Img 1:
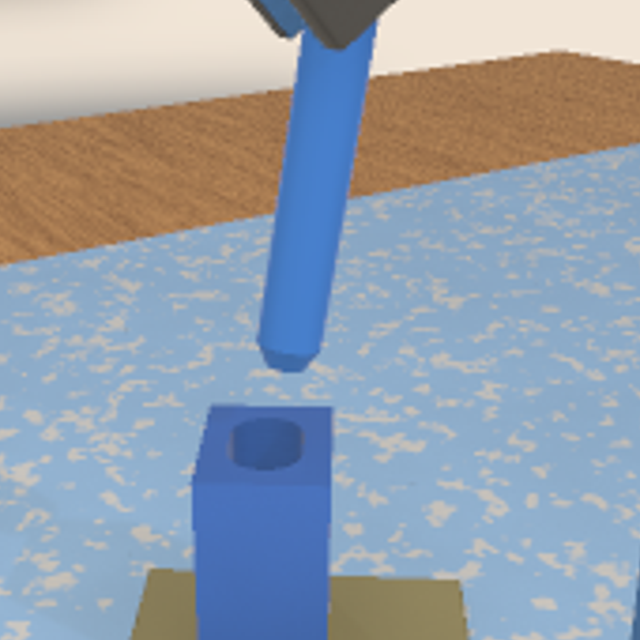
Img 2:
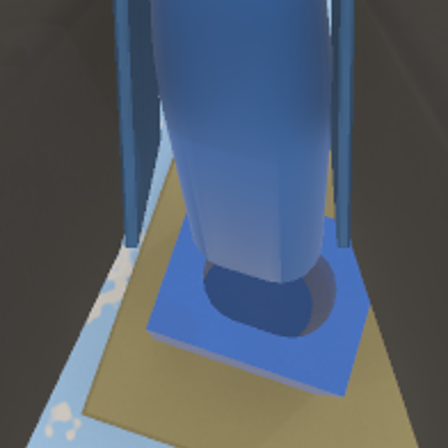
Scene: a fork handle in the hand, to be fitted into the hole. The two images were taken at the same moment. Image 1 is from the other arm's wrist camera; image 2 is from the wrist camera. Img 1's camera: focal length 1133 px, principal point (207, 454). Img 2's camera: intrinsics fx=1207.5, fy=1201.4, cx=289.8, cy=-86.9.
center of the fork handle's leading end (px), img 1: (285, 363)
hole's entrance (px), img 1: (266, 442)
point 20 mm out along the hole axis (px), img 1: (265, 328)
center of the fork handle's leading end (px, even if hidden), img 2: (257, 242)
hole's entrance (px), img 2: (269, 282)
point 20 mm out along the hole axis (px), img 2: (280, 269)
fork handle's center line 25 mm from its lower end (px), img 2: (252, 175)
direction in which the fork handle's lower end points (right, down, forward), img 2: [0.00, 0.52, 0.85]
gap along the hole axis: 12.7 mm
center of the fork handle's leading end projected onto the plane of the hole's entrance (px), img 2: (253, 252)
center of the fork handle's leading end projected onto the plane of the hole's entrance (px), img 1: (285, 433)
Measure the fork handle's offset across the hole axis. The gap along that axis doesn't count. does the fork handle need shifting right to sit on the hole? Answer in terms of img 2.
yes
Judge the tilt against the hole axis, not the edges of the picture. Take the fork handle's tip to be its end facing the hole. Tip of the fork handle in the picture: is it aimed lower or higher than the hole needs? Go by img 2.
lower
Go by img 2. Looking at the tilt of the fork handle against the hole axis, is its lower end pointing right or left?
right
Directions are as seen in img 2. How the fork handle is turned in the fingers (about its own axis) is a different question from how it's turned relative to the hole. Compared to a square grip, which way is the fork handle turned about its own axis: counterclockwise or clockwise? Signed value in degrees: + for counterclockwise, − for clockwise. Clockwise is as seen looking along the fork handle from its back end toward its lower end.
-17
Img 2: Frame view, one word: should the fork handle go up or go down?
down
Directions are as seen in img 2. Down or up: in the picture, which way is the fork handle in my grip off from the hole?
up
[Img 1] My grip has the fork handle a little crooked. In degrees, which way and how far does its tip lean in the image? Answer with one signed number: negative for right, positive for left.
9°
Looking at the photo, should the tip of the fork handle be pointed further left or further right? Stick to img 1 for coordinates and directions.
It should be pointed further right.
